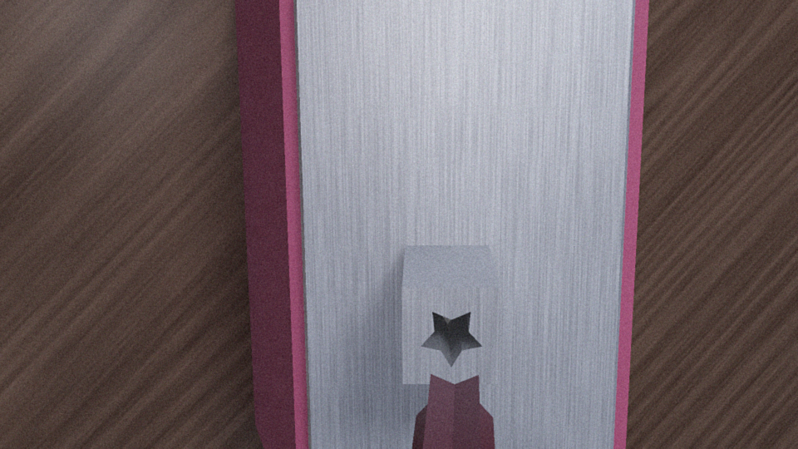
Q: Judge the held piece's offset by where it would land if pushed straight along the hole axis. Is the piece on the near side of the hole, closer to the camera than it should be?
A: Yes
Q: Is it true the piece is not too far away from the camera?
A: Yes
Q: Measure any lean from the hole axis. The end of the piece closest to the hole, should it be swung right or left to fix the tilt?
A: It should be swung left.
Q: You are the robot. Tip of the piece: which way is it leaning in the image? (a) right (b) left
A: a
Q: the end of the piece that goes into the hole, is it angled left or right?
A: right
